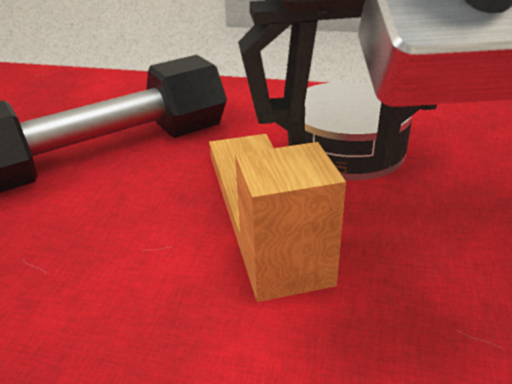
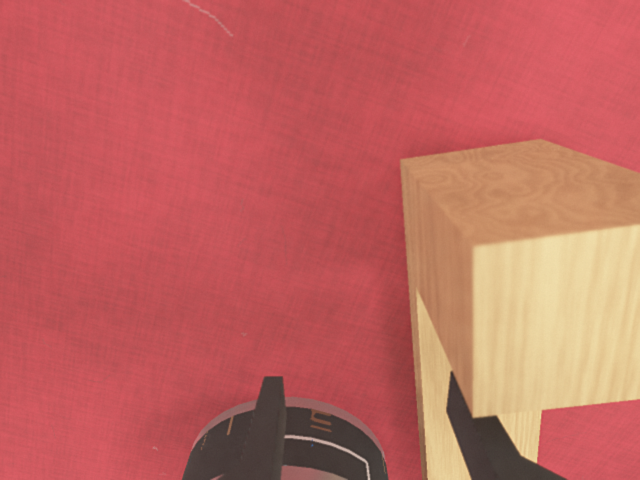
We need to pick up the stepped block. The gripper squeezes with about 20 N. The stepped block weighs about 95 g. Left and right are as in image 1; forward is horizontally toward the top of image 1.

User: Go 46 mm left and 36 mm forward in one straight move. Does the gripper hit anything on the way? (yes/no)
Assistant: no
